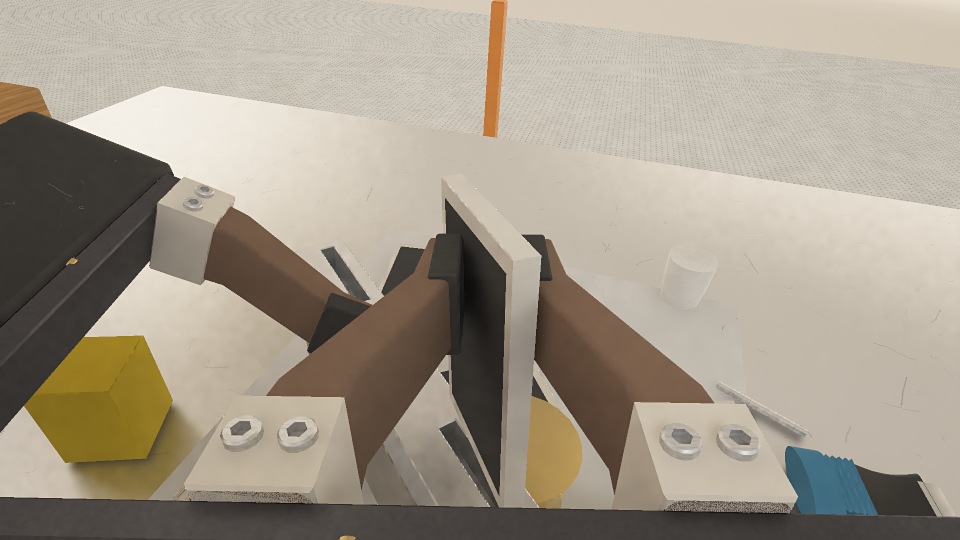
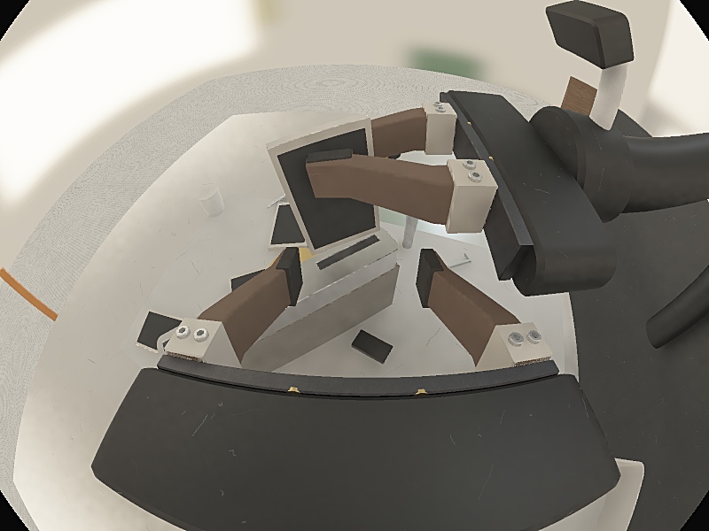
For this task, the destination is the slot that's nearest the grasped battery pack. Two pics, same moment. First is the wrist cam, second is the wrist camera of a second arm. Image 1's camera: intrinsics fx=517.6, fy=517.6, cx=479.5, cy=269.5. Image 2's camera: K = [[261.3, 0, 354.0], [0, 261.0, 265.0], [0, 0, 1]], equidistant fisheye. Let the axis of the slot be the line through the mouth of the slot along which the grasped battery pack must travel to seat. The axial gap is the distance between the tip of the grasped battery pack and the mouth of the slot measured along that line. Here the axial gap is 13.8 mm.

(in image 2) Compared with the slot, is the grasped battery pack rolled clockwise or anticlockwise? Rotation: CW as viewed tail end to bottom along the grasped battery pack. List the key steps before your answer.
Across its bottom, its midline runs from [310, 252] to [378, 227]
Matched to the slot, that would run from [313, 257] to [374, 222]
So it's rolled about 12° clockwise
Final answer: Clockwise

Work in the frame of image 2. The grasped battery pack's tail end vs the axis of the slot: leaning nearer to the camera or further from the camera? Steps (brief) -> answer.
Bottom at [345, 239]
50 mm back along its center line: [331, 182]
If it were straight, that would be at [340, 179]
The difference has a component of 2.5 px nearer to the camera
At about 1.05 px/mm, that's 2.5 / 1.05 = 2.4 mm
Its tail end leans asin(2.4 / 50) = 3° that way, so its bottom points further from the camera
Final answer: Nearer

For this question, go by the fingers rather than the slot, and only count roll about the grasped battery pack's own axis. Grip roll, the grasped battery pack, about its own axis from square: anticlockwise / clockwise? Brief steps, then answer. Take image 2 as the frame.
Across its bottom, its midline runs from [310, 252] to [378, 227]
Square in the fingers, that would run from [310, 241] to [381, 237]
So it's rolled about 22° anticlockwise
Final answer: Anticlockwise

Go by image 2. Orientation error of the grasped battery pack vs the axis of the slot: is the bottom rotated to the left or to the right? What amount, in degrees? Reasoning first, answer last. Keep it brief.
Bottom at [345, 239]
50 mm back along its center line: [331, 182]
If it were straight, that would be at [340, 179]
The difference has a component of 9.4 px to the left
At about 1.86 px/mm, that's 9.4 / 1.86 = 5.1 mm
Its tail end leans asin(5.1 / 50) = 6° that way, so its bottom points to the right
Final answer: Right, 6°
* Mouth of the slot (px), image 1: [483, 477]
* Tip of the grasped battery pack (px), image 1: [482, 447]
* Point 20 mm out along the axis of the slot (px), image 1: [487, 441]
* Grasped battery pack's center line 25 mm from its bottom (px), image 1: [482, 390]
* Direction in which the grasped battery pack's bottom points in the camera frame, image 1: [0.00, 0.86, 0.51]
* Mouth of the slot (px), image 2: [348, 250]
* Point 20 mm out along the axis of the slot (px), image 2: [347, 232]
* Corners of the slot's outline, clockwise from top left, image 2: [316, 262], [374, 234], [380, 239], [320, 269]
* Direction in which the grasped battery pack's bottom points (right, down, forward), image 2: [0.12, 0.54, 0.83]
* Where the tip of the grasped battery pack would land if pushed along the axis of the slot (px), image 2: [346, 252]
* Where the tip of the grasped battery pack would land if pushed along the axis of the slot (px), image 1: [480, 472]

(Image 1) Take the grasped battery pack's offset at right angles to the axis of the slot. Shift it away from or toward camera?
Toward

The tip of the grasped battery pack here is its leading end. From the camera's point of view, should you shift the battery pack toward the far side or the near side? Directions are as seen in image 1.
The near side
